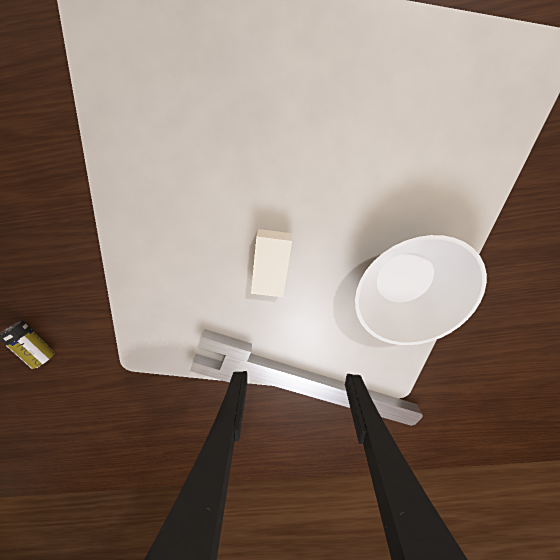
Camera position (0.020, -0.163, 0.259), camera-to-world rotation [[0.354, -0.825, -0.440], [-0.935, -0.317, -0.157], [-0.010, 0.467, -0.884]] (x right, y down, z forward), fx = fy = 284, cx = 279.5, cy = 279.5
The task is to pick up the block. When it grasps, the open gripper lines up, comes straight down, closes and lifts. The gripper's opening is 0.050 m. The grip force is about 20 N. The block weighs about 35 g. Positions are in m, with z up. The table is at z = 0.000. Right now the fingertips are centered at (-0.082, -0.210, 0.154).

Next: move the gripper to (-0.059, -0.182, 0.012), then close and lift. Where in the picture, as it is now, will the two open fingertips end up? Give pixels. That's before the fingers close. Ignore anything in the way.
(243, 230) and (298, 231)

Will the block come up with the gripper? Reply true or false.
false

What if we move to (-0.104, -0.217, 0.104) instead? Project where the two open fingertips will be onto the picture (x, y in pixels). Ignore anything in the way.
(256, 346) and (327, 347)

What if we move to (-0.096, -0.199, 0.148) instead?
(221, 381) and (313, 383)
